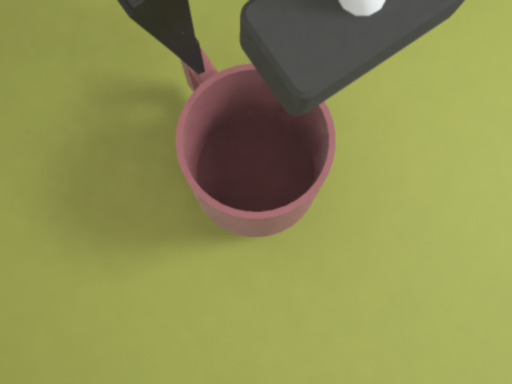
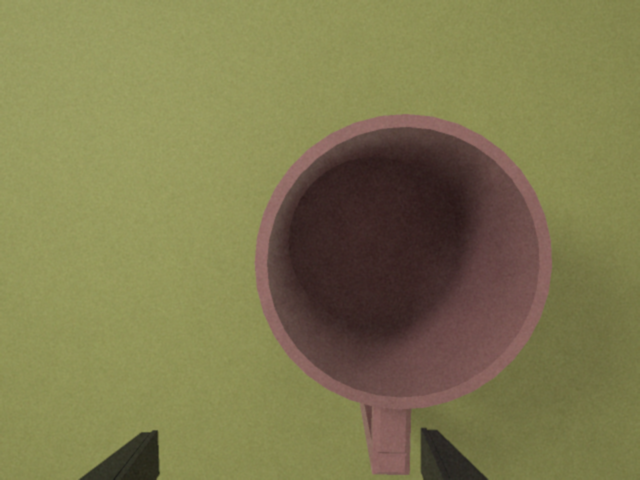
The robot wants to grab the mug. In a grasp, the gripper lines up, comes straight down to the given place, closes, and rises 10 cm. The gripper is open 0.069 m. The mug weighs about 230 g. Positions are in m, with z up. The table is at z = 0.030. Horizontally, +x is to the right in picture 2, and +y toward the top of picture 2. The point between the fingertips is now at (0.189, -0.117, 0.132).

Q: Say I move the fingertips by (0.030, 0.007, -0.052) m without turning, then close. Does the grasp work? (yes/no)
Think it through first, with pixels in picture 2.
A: Open fingertips: (287, 362) and (474, 360)
Their height above the table: 0.049 m
Way in: clear.
The fingers overlap it by 0.040 m from their tips.
Width at the pads: 0.037 m
Once gripped, the pads press on it head-on.
Weight: about 230 g
Center of mass: (381, 264), 0.033 m horizontally from the middle of where it's gripped
The pads can hold that.
Answer: yes
